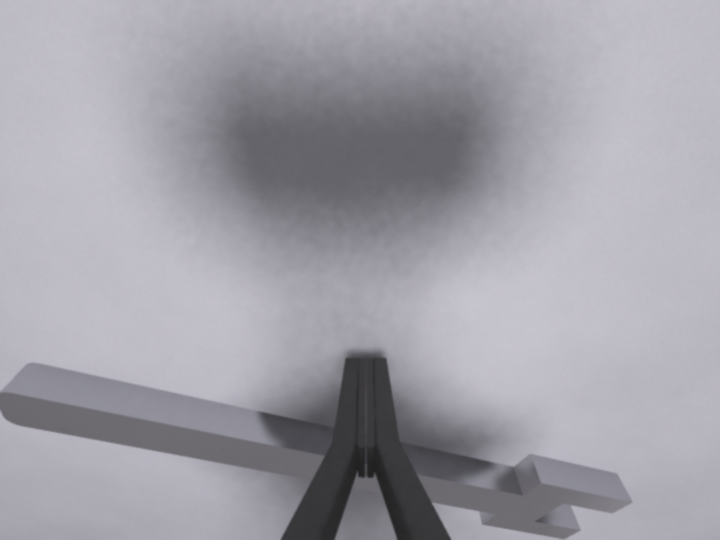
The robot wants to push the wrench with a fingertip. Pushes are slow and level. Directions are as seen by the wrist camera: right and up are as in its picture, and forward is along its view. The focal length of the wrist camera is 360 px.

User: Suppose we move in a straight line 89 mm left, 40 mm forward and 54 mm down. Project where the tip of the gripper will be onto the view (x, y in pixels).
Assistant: (155, 474)

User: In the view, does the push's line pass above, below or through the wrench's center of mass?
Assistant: Above it

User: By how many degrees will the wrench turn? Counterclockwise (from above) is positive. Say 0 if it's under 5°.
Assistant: 24

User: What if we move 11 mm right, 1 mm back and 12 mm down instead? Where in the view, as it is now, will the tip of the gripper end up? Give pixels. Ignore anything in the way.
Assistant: (402, 414)

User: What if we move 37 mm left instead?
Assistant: (249, 374)

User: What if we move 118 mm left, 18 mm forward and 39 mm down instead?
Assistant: (41, 467)
